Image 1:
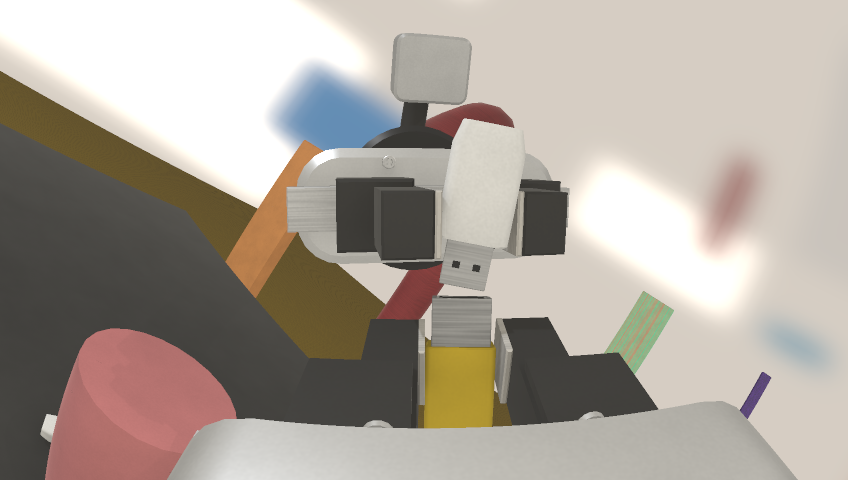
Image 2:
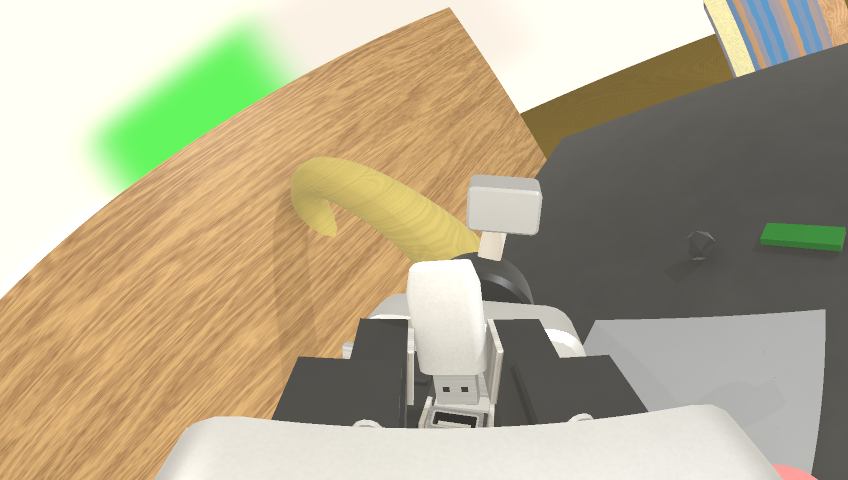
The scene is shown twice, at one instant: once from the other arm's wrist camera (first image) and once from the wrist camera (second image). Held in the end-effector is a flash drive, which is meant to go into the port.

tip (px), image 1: x=461, y=285
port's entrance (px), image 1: x=461, y=297
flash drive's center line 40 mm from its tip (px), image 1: x=491, y=133
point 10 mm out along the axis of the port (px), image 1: x=462, y=260
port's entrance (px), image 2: x=454, y=420
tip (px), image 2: x=459, y=400
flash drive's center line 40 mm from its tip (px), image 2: x=441, y=272
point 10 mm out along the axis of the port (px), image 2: x=455, y=399
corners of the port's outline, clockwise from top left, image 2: x=435, y=411, x=477, y=417, x=474, y=430, x=432, y=423
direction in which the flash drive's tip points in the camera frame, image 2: [0.15, 0.95, 0.26]
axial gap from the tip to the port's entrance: 4 mm
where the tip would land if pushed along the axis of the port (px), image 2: x=458, y=408
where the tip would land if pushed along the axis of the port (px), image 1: x=461, y=299
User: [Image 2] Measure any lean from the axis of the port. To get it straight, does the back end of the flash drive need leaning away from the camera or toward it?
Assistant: Toward the camera
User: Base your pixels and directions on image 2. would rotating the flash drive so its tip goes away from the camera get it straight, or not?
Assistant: yes
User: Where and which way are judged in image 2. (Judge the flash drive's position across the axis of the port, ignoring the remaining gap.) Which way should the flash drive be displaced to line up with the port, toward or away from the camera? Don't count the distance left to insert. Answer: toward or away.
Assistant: toward
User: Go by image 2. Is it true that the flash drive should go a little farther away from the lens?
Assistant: No
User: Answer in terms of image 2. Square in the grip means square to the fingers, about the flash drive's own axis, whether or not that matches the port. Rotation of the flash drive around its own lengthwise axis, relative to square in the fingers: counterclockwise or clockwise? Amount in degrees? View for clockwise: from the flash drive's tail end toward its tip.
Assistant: clockwise, 15°
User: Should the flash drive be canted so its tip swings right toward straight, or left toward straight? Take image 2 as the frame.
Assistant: Left
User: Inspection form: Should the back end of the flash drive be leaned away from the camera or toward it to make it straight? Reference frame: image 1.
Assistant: The back end should be leaned 11° away from the camera.
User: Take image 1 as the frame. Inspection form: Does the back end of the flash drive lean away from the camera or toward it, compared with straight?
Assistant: The back end leans 11° toward the camera.
